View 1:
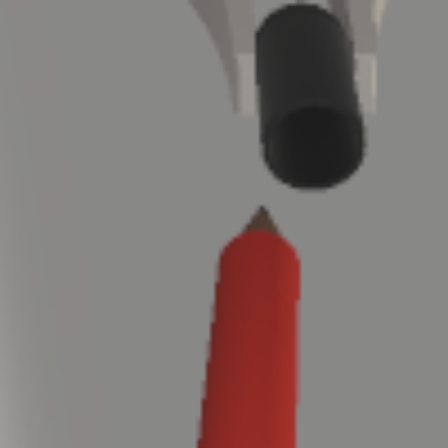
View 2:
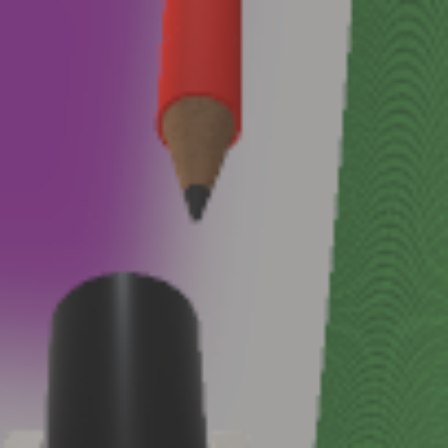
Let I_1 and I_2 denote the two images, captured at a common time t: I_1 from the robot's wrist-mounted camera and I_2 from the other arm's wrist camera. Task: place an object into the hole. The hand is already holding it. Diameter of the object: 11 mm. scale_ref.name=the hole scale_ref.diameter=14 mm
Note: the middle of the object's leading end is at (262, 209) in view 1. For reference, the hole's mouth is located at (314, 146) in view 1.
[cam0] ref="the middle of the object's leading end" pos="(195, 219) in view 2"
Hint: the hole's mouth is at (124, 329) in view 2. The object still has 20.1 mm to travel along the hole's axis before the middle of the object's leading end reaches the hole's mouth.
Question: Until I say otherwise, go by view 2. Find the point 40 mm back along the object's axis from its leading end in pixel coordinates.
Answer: (202, 31)
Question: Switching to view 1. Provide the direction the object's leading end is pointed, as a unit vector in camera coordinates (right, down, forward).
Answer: [0.05, -0.48, 0.88]
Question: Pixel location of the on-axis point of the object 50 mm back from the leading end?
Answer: (250, 389)
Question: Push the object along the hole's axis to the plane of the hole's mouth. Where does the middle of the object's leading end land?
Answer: (258, 144)
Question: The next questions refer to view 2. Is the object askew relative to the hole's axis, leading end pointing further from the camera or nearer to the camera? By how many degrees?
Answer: Further, 5°
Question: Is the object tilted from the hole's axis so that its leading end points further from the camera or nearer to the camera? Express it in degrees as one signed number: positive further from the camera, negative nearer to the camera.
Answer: 5
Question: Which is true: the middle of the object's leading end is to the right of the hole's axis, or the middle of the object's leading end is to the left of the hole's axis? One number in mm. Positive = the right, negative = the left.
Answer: 9
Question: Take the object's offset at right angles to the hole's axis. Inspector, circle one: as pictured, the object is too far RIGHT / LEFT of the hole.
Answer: Right
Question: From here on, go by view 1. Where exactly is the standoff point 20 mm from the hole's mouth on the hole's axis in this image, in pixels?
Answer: (322, 211)
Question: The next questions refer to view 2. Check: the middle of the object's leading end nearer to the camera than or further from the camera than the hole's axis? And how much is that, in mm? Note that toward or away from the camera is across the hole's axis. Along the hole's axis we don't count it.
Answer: 0 mm
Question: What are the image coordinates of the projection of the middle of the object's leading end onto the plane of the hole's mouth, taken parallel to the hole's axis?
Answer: (203, 325)
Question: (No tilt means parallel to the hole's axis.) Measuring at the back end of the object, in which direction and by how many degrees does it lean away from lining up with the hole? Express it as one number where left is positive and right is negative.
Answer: -4°
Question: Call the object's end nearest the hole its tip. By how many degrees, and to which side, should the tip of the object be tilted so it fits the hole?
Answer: 4° to the right
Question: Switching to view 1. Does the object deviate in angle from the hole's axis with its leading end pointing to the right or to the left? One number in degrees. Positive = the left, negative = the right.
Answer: -3
